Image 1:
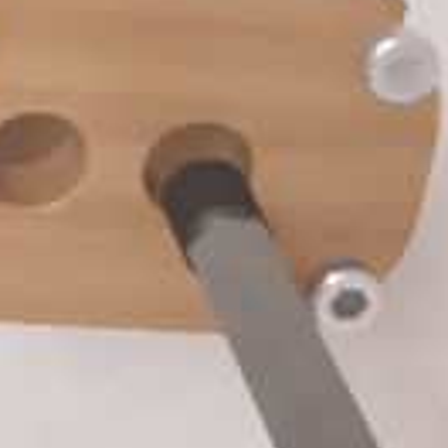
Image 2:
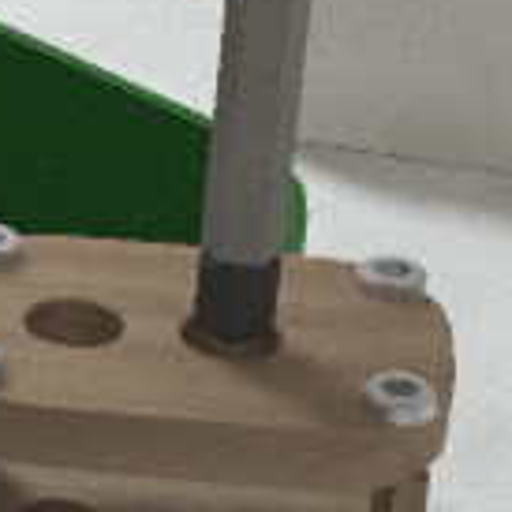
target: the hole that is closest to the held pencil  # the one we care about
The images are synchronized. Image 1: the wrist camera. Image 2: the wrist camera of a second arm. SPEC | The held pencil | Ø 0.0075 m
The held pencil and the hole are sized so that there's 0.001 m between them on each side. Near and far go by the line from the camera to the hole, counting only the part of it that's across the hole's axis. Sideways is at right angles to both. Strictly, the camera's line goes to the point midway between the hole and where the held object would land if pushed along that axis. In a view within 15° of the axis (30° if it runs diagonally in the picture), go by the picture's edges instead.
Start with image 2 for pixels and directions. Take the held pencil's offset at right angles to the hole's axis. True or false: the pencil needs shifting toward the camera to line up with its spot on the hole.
False

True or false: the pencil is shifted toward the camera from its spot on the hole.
True

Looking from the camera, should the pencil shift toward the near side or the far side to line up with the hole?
Far side
